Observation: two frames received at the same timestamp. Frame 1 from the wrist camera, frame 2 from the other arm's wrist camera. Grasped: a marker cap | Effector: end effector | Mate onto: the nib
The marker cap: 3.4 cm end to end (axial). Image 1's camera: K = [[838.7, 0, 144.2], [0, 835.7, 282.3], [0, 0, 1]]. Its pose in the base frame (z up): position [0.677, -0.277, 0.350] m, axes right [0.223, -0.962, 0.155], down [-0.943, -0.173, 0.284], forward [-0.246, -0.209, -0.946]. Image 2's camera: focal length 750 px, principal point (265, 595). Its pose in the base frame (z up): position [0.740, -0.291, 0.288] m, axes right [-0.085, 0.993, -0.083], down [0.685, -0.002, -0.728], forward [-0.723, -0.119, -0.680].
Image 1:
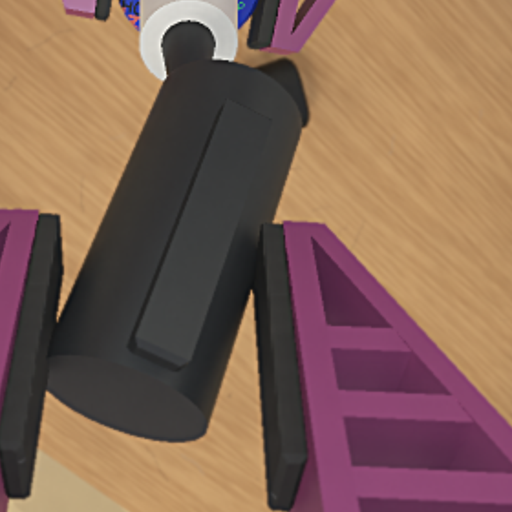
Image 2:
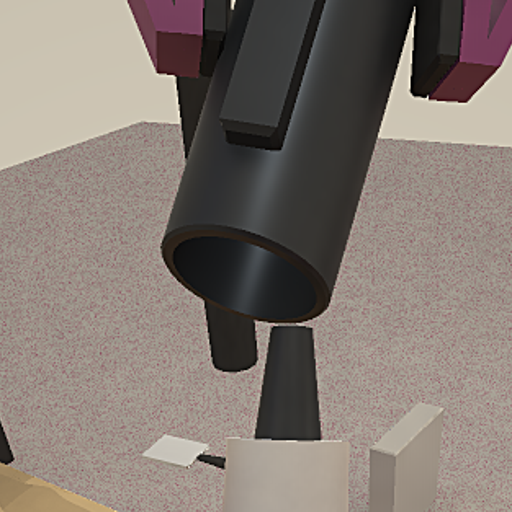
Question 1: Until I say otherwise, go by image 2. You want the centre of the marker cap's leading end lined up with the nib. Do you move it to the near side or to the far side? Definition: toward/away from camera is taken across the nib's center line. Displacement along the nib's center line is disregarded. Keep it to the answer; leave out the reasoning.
far side

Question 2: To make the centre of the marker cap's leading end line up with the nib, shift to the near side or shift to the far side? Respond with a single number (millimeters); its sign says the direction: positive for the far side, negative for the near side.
0.7

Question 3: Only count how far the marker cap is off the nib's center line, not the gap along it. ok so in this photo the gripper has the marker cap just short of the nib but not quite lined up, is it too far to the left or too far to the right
too far to the left

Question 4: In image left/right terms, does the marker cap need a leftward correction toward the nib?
No

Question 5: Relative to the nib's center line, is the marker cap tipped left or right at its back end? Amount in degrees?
14° right

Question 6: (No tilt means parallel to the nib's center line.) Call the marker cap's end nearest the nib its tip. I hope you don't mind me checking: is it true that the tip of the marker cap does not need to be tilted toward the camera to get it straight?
Yes

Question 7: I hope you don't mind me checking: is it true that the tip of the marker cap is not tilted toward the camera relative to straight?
No
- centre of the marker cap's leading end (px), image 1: (229, 113)
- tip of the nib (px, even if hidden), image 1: (188, 93)
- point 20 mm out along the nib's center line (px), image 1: (187, 217)
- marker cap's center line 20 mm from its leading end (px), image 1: (170, 270)
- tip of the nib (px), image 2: (291, 328)
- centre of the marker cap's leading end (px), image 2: (244, 281)
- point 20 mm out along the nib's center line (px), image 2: (300, 76)
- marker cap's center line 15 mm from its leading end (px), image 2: (291, 123)
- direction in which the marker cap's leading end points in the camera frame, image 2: [-0.27, 0.96, -0.06]
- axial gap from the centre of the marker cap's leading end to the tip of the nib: 3.7 mm
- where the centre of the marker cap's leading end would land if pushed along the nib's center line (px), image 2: (243, 325)
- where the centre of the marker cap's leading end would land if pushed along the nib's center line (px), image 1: (228, 93)
